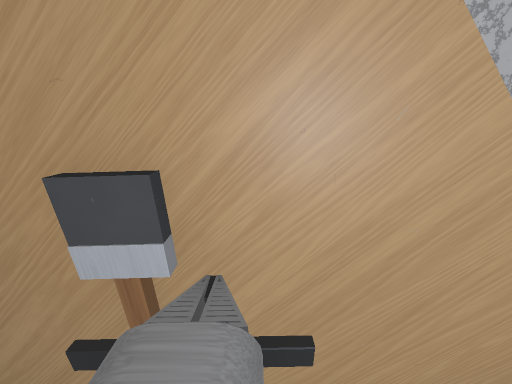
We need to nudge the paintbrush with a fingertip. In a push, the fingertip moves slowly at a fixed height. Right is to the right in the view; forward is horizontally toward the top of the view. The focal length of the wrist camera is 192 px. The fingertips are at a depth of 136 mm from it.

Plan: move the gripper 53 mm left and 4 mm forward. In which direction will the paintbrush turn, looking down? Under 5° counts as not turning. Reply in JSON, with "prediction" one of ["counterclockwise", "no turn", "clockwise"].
{"prediction": "no turn"}

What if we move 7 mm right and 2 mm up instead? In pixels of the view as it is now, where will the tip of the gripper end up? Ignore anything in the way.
(223, 279)
